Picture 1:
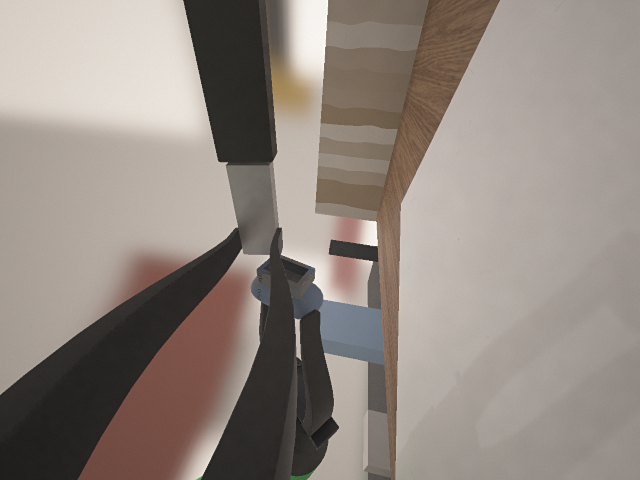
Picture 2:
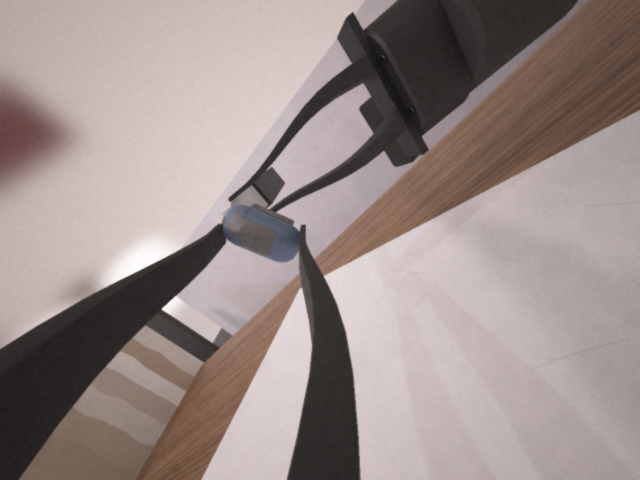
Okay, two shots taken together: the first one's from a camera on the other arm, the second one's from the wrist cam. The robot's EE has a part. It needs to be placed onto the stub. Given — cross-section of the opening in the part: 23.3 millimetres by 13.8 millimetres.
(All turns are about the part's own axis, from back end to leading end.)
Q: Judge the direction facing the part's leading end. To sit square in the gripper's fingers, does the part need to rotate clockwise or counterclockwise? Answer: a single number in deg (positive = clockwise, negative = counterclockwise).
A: 23.9
